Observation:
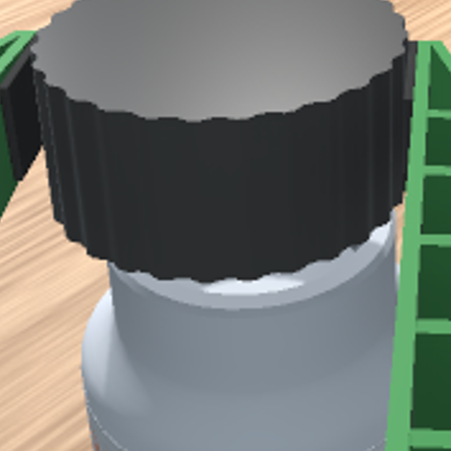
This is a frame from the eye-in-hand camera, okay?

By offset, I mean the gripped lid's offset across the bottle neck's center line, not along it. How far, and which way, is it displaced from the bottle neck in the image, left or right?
2.2 mm left

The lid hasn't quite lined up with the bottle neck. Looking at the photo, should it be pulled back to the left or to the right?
It should be pulled back to the right.

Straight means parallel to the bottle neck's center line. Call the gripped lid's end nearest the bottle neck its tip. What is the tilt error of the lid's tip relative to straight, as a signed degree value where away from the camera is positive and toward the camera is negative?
-3°

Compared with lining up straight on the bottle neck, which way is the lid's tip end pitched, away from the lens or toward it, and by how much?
Toward the lens, 3°

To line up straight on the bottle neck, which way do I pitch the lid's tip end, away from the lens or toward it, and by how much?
Away from the lens, 3°

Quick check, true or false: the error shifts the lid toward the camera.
True

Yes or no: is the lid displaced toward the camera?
Yes

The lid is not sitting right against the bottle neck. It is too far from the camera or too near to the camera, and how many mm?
Too near to the camera, by 7.1 mm.
